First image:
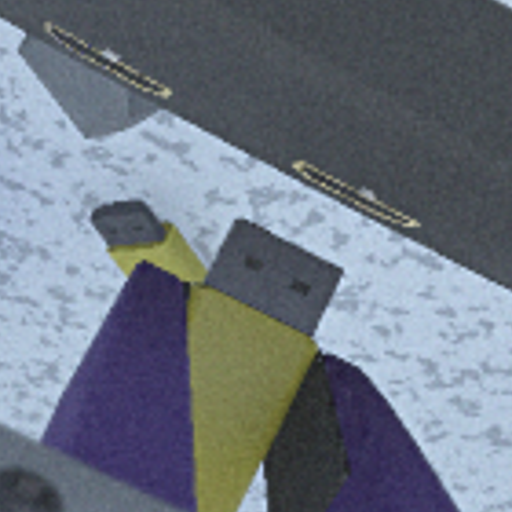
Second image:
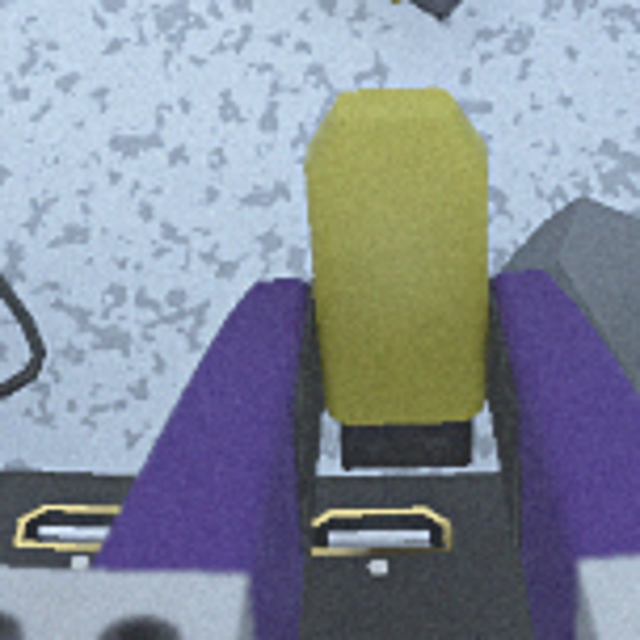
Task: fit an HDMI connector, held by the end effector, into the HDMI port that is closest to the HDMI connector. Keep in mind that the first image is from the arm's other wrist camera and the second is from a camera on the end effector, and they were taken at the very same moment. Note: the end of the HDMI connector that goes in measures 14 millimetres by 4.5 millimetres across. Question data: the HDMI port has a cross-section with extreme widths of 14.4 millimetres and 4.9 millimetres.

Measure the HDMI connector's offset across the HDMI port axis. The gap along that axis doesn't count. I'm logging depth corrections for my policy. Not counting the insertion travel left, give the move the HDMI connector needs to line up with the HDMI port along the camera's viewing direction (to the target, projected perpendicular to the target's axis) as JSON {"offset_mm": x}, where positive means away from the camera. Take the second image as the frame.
{"offset_mm": -4.3}

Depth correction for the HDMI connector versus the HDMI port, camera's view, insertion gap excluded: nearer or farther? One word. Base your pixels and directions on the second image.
nearer

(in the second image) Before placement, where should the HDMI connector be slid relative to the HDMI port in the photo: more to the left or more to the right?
It should be slid more to the left.

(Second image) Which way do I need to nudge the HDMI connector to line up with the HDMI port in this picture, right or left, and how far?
Left, 3.6 mm
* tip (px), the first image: [288, 243]
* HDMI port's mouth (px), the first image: [353, 195]
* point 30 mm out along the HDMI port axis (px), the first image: [239, 429]
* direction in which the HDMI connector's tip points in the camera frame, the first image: [0.44, -0.84, 0.33]
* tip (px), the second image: [407, 454]
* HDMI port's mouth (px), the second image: [378, 531]
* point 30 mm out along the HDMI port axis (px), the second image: [365, 337]
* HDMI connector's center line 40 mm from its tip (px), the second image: [396, 160]
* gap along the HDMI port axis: 7.9 mm
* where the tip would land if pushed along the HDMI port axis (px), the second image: [409, 500]
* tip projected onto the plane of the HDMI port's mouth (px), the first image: [317, 184]

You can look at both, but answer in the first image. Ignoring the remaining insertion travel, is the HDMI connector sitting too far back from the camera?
Yes.

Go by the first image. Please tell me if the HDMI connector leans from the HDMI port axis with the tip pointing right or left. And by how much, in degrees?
0°
